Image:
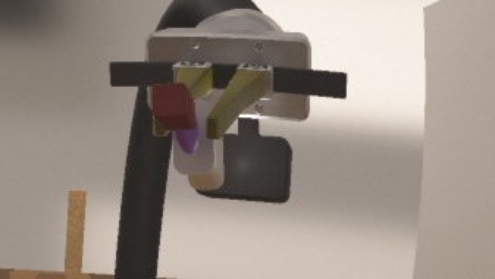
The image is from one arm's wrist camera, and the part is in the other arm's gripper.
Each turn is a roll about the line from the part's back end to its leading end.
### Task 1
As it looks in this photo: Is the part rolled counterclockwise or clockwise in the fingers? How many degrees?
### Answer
counterclockwise, 6 degrees

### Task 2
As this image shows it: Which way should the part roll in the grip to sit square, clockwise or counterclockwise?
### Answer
clockwise
